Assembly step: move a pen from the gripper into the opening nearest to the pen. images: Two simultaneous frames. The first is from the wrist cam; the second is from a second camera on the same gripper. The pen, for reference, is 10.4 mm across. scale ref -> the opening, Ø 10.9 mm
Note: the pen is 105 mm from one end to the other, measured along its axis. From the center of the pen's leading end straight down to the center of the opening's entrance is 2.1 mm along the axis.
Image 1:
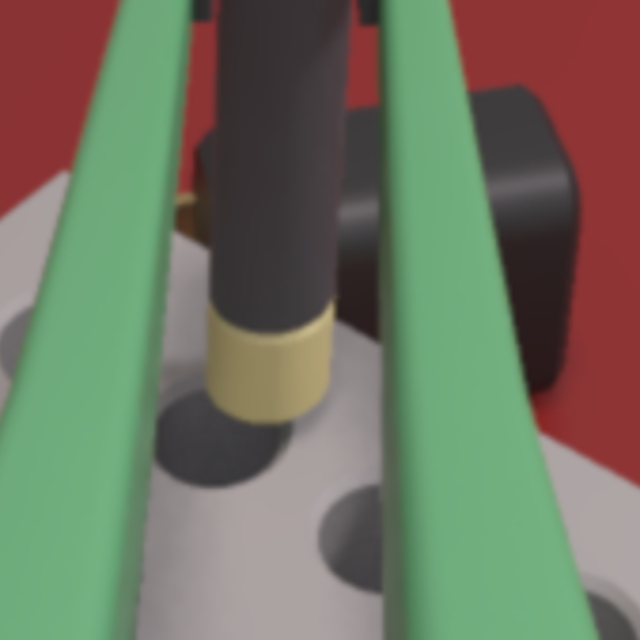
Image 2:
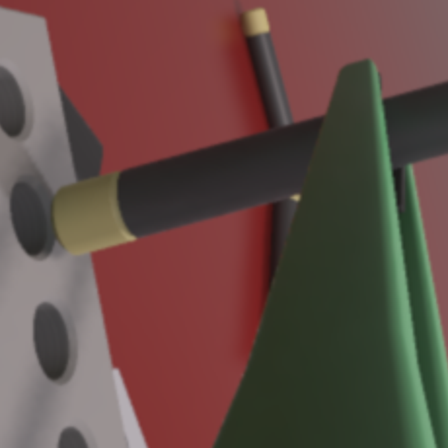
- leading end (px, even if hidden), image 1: (267, 384)
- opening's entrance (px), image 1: (216, 429)
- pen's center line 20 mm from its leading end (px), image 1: (275, 199)
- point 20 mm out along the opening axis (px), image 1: (221, 245)
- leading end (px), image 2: (64, 222)
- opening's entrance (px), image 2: (33, 217)
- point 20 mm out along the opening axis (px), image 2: (165, 181)
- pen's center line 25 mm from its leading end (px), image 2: (226, 177)
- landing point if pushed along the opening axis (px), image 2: (50, 225)
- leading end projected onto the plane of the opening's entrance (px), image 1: (266, 402)
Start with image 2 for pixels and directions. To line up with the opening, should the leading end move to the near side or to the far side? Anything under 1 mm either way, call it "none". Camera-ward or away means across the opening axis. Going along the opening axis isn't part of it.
near side
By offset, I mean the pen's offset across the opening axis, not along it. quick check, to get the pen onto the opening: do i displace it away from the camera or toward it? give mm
toward the camera, 4.6 mm
